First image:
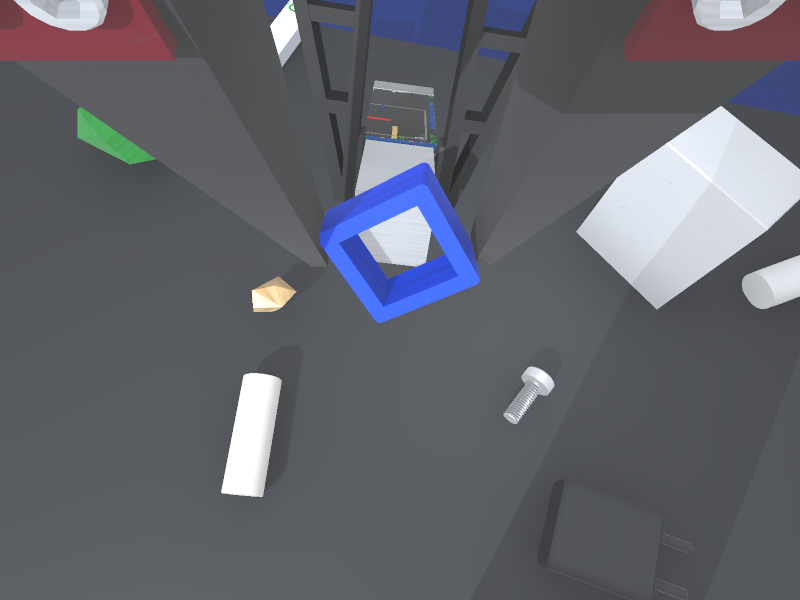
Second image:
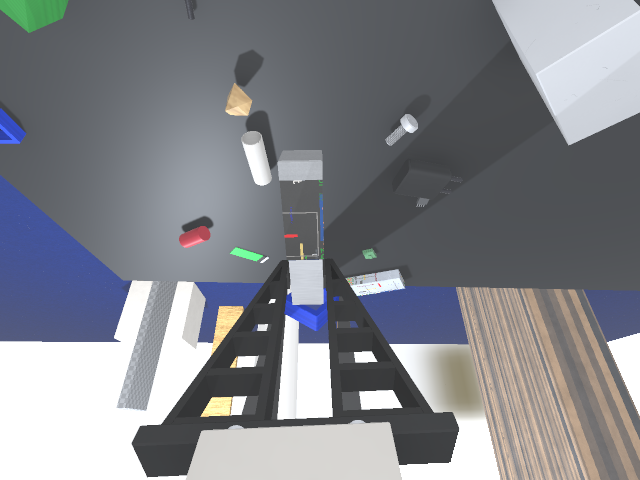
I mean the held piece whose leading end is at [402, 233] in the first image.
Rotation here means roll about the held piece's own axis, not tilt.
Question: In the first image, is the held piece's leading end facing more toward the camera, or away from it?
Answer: away

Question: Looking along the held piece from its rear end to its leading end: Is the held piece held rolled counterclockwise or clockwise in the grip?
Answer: counterclockwise

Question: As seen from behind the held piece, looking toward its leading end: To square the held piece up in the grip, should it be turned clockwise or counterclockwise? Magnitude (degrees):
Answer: 29° clockwise

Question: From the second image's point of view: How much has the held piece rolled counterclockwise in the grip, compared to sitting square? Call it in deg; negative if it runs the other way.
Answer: -29
